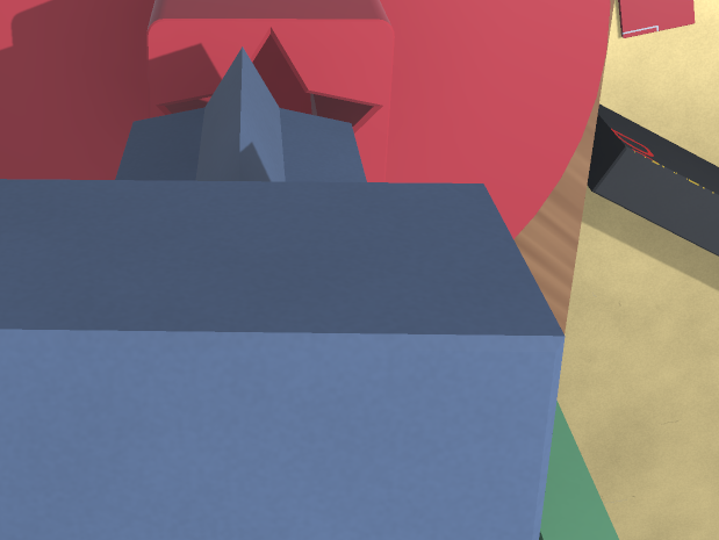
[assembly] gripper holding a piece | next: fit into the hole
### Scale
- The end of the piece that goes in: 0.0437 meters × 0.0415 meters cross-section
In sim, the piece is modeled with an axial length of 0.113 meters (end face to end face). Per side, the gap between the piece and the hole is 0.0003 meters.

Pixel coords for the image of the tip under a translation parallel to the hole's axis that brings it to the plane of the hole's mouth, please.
[241, 128]
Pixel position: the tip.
[241, 152]
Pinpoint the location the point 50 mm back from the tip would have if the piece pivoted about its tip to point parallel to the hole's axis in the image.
[243, 288]
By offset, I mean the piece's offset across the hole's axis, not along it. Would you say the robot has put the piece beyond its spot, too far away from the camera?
No
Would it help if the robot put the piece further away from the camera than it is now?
Yes
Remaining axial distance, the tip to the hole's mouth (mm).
12.0 mm
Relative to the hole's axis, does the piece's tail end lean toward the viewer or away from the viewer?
Toward
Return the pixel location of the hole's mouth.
[268, 139]
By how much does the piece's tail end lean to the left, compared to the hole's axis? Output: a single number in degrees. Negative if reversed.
0.7
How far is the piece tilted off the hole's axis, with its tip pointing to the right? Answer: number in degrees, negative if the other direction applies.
0.7
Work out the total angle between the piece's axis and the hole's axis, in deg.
2.9 deg
